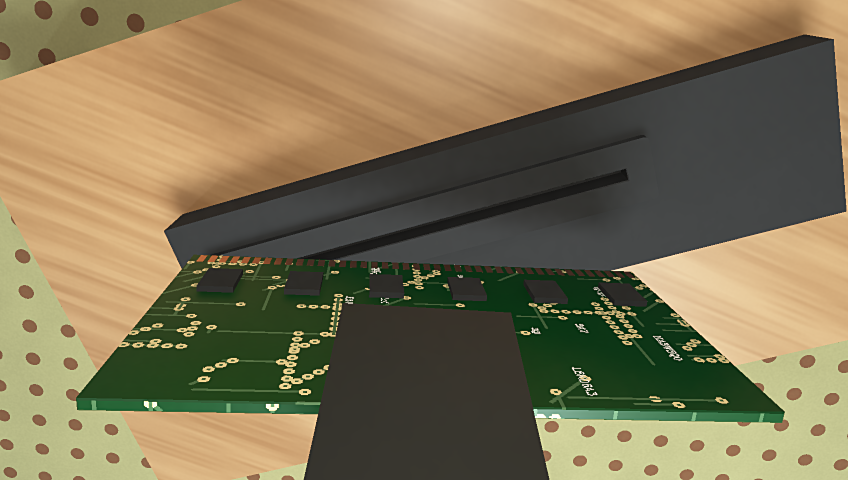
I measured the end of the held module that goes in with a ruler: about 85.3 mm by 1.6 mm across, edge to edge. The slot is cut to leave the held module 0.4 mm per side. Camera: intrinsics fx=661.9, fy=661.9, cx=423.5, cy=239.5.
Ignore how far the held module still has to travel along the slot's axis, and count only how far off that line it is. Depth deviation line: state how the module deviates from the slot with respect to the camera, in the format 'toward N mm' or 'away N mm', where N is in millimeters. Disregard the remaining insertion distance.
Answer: away 3 mm
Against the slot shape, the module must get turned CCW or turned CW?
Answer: CCW
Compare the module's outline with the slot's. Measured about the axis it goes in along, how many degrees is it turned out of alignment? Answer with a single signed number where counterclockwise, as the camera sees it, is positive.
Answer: -21 degrees
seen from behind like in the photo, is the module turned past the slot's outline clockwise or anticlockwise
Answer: clockwise
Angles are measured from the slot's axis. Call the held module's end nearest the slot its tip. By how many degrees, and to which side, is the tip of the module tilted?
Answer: 6° to the left
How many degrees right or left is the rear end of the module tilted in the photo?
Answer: 6° right.
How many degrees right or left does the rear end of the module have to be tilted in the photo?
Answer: 6° left.
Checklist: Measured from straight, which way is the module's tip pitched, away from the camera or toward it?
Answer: The tip is pitched 5° away from the camera.
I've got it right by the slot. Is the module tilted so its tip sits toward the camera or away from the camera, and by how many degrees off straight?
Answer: Tip away from the camera, 5°
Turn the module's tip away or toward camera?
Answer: toward
